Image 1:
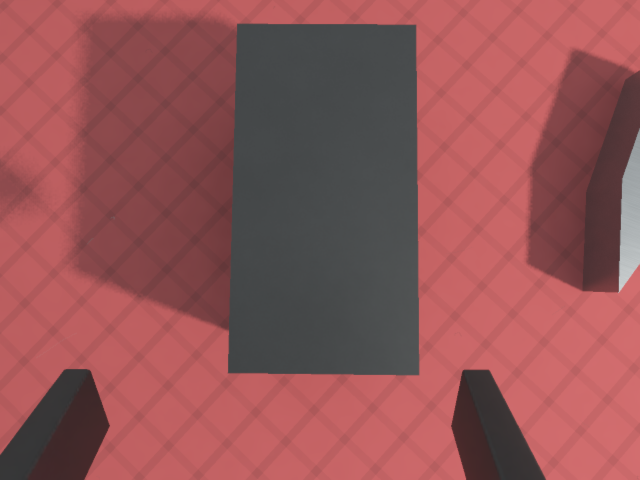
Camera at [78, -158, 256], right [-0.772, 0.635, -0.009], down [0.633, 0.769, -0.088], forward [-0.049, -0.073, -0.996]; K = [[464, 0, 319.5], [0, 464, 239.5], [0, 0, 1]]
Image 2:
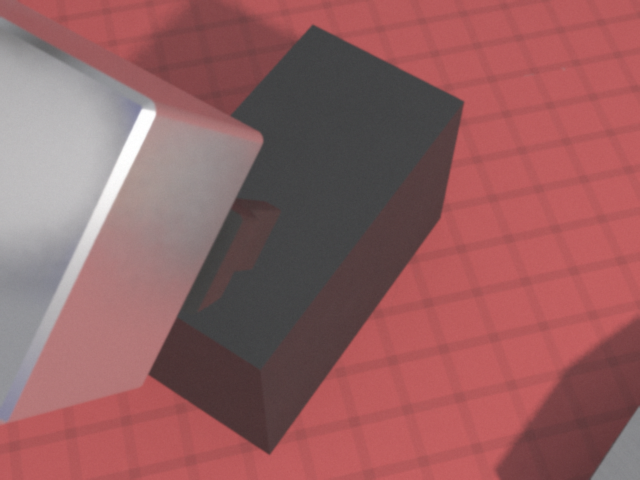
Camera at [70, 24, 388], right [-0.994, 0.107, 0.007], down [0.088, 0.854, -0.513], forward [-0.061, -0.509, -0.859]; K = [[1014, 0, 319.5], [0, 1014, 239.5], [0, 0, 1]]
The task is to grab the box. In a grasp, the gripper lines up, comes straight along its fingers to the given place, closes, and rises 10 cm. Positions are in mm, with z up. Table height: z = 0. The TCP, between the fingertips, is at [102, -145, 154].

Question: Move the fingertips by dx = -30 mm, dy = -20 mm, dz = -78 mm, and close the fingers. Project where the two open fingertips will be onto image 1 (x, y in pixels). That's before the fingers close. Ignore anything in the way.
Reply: [226, 257] and [423, 257]

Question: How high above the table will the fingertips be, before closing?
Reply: 76 mm

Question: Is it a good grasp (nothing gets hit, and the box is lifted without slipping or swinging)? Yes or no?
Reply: Yes

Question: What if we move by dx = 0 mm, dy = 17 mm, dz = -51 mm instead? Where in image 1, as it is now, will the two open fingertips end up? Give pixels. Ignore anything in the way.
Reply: [208, 401] and [446, 402]

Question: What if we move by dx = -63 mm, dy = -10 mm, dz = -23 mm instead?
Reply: [299, 199] and [581, 199]

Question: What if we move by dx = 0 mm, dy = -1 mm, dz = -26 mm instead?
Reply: [143, 371] and [425, 371]
